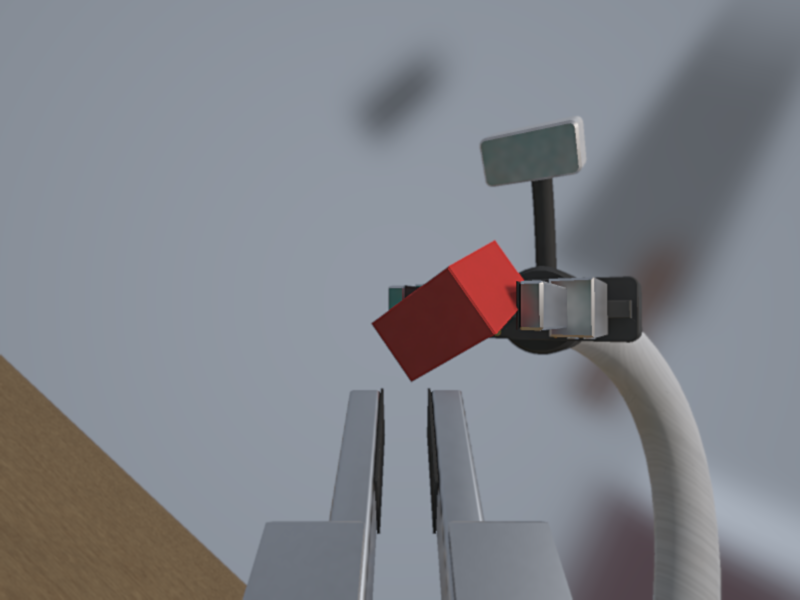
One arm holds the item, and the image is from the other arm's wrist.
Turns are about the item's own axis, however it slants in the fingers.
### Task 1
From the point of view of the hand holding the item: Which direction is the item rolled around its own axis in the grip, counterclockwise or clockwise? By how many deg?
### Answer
30° clockwise
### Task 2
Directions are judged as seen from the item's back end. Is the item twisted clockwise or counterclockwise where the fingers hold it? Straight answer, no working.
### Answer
Clockwise
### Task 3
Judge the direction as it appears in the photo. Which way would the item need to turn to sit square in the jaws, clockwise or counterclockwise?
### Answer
Clockwise
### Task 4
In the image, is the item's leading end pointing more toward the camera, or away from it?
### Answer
Toward
